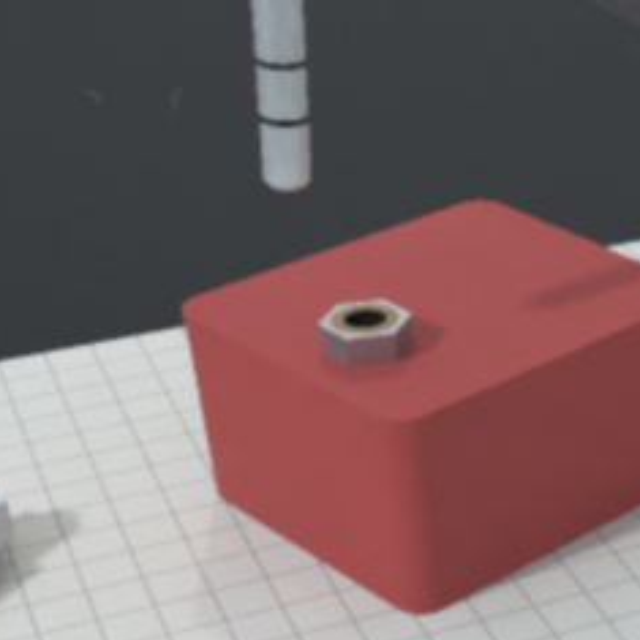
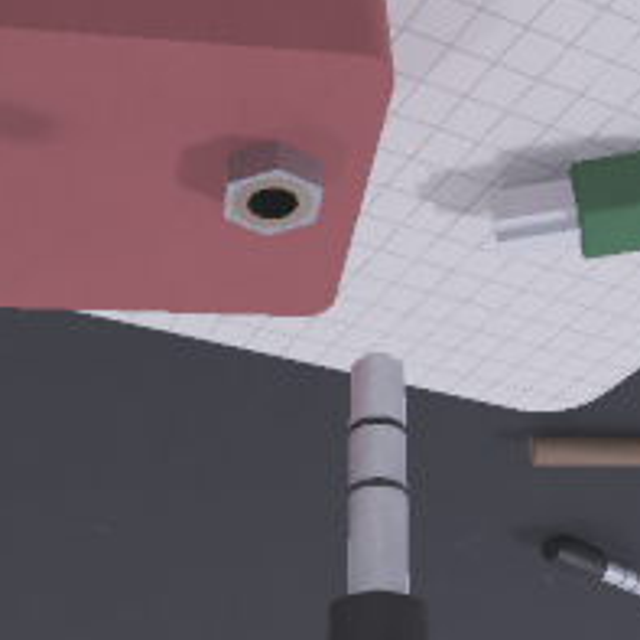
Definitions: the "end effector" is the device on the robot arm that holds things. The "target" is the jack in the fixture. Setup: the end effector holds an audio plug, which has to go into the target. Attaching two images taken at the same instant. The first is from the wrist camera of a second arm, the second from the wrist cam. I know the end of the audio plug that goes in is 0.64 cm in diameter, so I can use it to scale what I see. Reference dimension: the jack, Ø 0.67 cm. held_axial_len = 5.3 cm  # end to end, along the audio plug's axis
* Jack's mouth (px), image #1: x=364, y=319
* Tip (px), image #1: x=287, y=185
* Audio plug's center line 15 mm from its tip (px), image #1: x=281, y=75
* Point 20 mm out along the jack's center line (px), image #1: x=349, y=191
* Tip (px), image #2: x=377, y=362
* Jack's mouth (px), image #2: x=272, y=203
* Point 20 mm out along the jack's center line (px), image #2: x=277, y=335
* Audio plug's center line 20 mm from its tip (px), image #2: x=378, y=520
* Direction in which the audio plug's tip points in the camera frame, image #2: [0.00, -0.79, 0.61]
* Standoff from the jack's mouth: 24.8 mm
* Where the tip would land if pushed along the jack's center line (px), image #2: x=362, y=196
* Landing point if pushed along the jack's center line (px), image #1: x=311, y=348

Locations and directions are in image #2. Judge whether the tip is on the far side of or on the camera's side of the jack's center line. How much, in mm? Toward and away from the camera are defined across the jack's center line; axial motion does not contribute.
0.3 mm to the camera's side

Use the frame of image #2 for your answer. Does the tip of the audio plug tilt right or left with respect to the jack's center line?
Right
